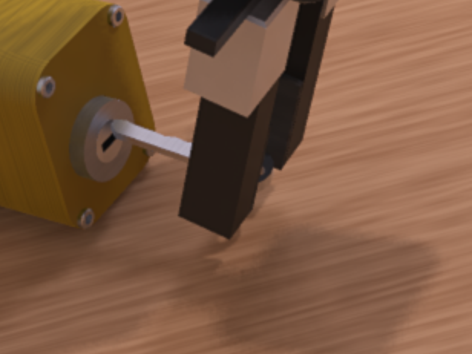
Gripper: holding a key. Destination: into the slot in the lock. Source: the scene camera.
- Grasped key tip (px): x=112, y=124
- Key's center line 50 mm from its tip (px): x=266, y=177
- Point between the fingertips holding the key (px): x=241, y=179
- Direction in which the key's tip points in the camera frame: [-0.92, -0.31, 0.23]
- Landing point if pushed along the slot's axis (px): x=111, y=124
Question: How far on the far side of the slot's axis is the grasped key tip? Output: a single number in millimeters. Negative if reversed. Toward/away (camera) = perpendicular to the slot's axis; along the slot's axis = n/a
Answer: -1.2
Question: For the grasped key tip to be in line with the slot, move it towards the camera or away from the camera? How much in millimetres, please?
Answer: Away, 1.2 mm
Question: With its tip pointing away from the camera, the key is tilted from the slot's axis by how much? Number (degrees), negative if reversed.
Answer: -11
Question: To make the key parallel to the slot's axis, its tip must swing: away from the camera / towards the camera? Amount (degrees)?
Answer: Away, 11°
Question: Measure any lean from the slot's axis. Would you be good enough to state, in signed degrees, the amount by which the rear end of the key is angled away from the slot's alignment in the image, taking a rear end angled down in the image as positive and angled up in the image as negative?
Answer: +4°
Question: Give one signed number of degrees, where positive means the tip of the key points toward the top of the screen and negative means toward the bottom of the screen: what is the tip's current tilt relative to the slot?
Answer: 4
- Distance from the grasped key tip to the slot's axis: 4.9 mm
